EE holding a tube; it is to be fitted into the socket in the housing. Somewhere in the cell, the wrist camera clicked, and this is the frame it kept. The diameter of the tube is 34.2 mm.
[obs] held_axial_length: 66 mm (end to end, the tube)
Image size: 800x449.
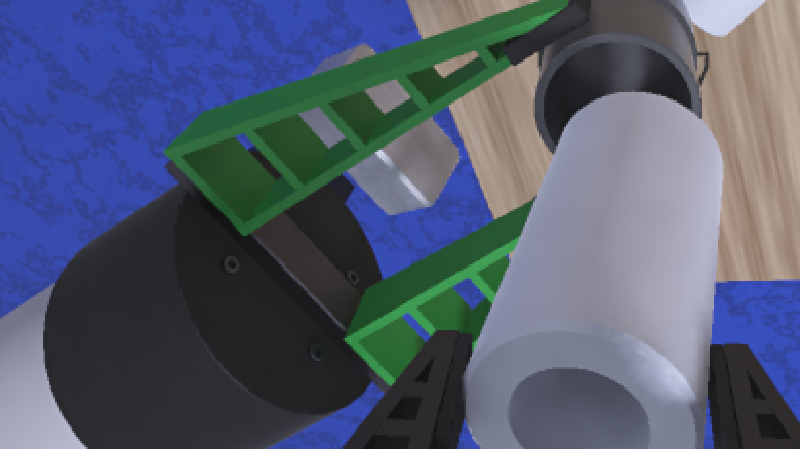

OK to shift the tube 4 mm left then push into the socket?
Not yet. Tilt the tube's rear end 9° right, pivoting on its tip. Then make that move, and guide it straight in.
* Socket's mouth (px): (617, 110)
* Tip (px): (639, 166)
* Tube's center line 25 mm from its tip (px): (621, 241)
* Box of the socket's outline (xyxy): [543, 41, 692, 175]
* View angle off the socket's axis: 27°
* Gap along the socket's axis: 24 mm
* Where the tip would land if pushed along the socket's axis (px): (636, 111)
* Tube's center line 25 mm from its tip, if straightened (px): (642, 238)
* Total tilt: 9°
